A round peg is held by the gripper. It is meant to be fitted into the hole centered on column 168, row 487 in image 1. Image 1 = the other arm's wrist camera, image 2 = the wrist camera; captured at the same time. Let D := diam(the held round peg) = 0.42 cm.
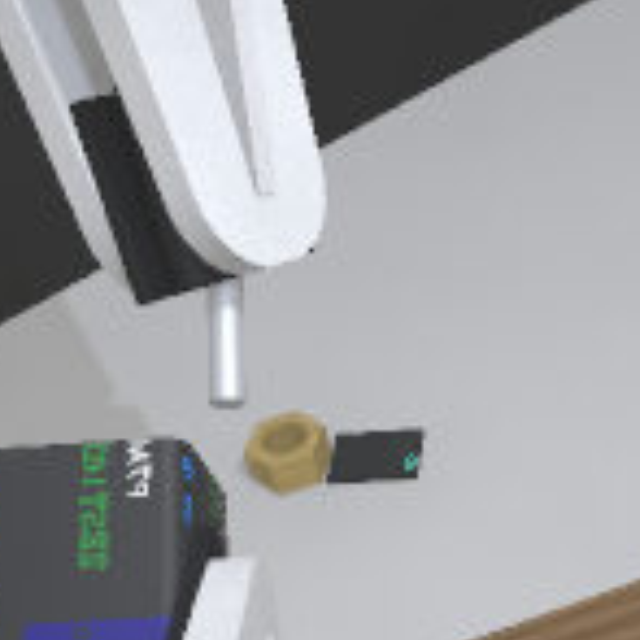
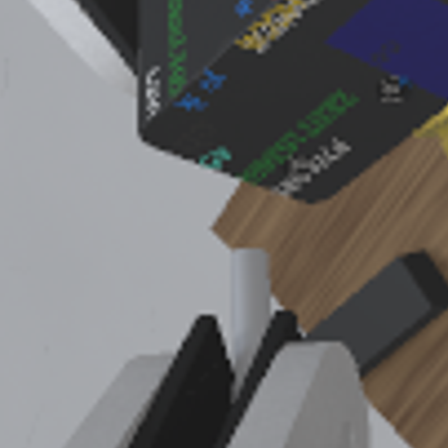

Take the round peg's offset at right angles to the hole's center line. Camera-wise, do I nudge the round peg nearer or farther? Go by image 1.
farther
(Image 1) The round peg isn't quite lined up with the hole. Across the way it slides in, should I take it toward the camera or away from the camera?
away
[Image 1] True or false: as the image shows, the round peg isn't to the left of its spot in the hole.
True
